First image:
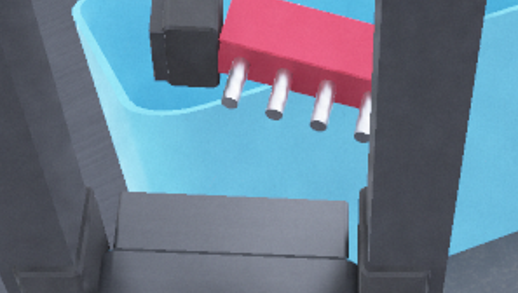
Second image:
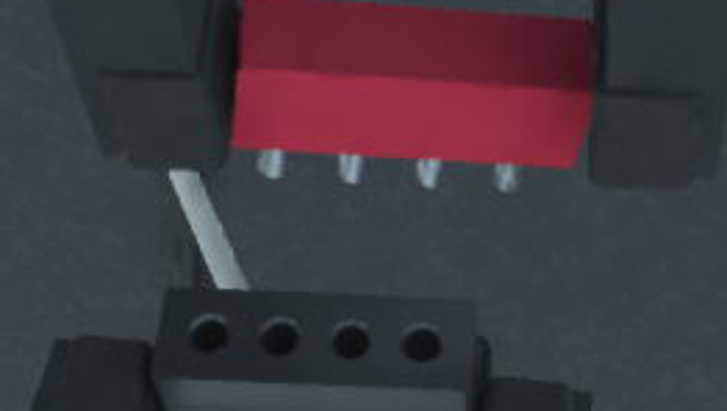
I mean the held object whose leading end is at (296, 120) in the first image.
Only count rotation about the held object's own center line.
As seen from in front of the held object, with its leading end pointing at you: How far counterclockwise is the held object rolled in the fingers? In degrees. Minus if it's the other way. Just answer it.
-6
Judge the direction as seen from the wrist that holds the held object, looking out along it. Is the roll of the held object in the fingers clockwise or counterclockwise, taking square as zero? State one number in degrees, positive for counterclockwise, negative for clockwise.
6
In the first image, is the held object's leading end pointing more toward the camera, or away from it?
toward
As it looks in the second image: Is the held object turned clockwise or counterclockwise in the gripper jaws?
counterclockwise
